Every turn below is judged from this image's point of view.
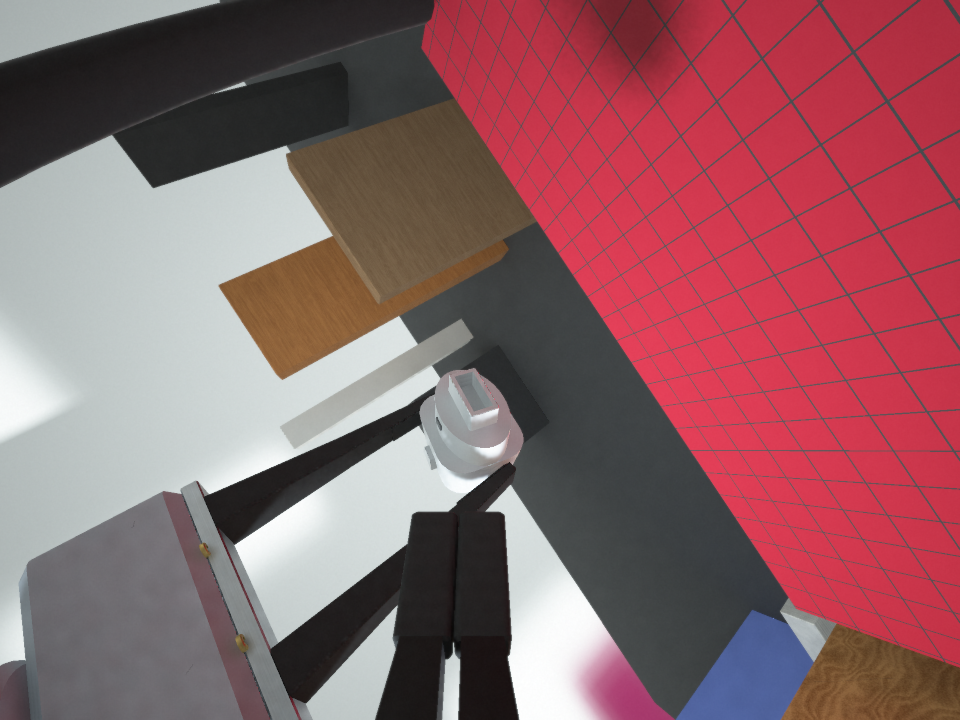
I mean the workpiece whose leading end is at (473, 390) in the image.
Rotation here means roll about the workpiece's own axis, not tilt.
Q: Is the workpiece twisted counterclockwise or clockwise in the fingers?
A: Clockwise
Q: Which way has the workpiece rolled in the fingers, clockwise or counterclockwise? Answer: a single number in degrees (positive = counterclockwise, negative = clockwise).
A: -17.3
